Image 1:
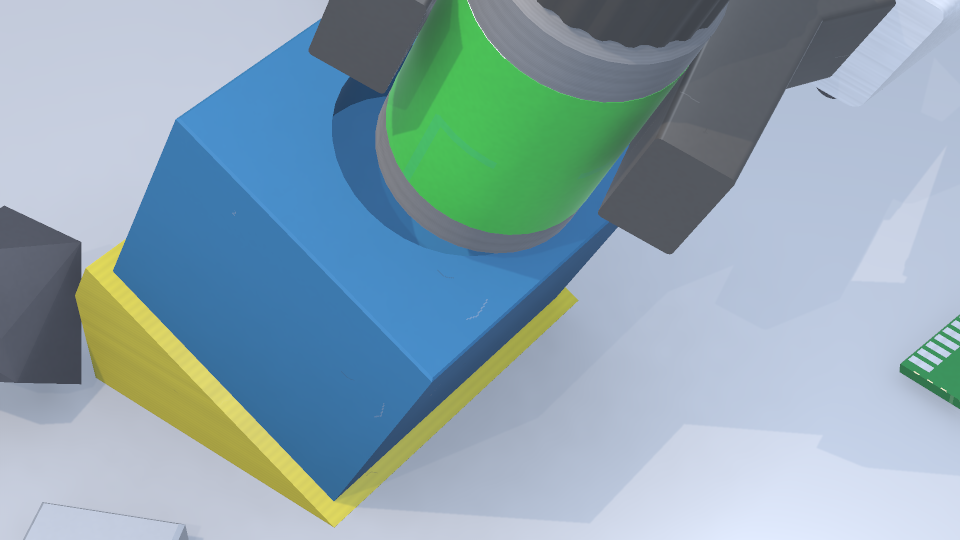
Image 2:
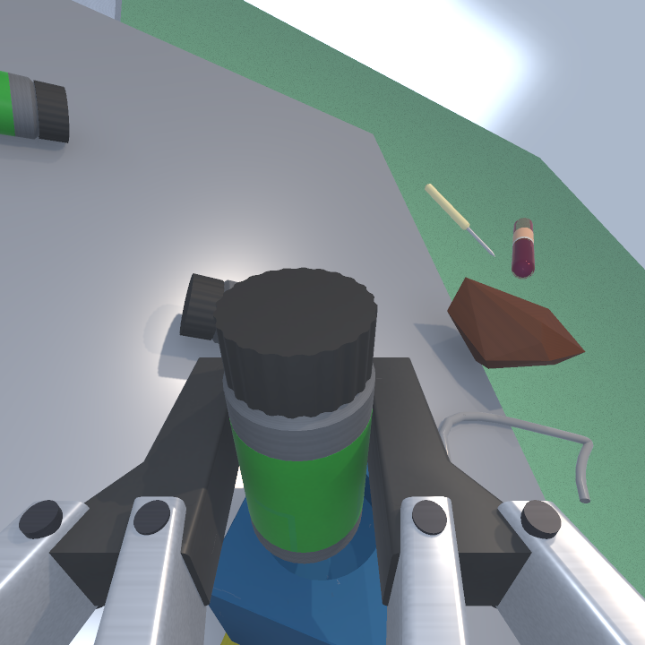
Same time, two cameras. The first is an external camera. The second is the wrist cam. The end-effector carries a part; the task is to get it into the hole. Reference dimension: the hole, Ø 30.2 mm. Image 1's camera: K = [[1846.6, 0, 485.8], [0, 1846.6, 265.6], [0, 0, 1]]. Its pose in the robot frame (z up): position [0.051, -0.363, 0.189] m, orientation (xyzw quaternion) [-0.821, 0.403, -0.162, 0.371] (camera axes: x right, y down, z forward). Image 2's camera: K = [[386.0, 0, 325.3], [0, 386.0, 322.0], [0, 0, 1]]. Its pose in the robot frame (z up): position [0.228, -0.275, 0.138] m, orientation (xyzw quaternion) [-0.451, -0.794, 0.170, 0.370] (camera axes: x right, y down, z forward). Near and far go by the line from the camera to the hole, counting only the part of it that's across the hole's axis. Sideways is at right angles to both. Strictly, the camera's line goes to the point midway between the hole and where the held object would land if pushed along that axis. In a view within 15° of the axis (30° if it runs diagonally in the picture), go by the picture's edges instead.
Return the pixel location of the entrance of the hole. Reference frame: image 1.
(449, 147)
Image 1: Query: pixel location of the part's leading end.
(477, 161)
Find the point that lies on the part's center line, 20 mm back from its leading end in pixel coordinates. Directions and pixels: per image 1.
(529, 78)
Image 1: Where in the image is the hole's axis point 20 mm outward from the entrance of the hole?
(507, 59)
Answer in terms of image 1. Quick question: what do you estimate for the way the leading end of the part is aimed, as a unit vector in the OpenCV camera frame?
[-0.30, 0.43, 0.85]
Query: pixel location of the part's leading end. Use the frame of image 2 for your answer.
(306, 508)
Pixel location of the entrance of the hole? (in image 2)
(322, 510)
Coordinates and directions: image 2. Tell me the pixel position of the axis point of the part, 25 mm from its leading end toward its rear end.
(303, 443)
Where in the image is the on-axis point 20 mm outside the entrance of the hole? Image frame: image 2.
(318, 465)
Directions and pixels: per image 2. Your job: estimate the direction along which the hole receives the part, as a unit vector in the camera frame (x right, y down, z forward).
[0.03, 0.79, 0.61]
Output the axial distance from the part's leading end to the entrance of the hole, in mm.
0.8
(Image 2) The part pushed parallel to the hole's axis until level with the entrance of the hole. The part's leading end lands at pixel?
(307, 509)
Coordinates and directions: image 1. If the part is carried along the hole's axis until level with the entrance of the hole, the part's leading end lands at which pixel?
(474, 165)
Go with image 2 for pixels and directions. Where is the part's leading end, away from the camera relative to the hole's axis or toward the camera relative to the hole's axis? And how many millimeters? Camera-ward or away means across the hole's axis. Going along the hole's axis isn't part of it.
0.8 mm away
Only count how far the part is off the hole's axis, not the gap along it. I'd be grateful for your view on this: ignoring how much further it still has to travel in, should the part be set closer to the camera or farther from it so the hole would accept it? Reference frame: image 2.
closer
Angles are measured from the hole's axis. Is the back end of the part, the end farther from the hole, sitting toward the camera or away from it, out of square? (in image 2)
Away from it
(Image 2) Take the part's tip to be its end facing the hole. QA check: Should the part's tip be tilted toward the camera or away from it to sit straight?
The tip should be tilted 3° away from the camera.
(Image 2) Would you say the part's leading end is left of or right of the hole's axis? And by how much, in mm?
3.8 mm left
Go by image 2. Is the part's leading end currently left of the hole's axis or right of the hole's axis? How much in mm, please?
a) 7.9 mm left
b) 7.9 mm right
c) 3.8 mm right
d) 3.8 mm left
d
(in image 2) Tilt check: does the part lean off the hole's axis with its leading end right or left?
left
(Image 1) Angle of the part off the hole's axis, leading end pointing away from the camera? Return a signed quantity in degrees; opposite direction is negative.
3
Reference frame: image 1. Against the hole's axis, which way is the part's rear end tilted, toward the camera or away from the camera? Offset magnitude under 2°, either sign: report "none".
toward
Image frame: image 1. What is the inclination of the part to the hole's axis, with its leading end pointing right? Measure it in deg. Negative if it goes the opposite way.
2
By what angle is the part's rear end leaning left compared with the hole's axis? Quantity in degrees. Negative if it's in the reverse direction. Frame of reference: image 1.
2
